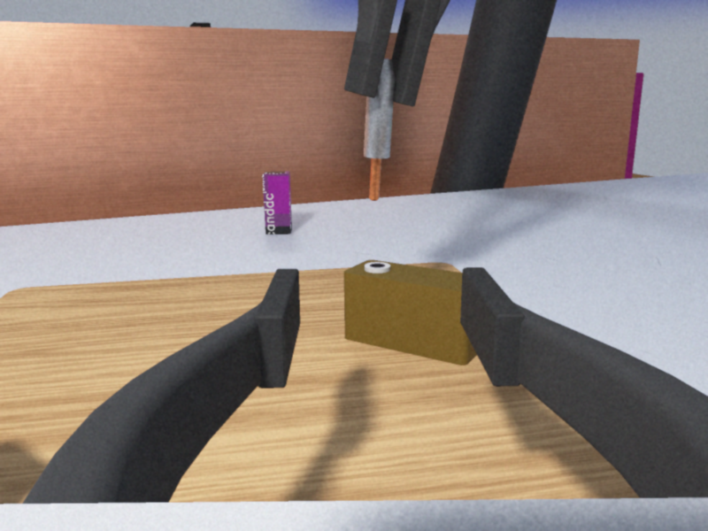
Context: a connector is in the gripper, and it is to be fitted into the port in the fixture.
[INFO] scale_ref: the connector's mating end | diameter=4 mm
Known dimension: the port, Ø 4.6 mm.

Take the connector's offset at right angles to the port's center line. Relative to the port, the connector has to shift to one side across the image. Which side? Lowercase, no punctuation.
right
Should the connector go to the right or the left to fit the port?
It should go to the right.
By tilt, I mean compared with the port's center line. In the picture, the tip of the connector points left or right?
left
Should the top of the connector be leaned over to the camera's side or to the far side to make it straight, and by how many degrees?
To the far side, 4 degrees.
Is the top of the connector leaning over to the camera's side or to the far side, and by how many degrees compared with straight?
To the camera's side, 4 degrees.
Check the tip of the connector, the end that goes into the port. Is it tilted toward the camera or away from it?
Away from it
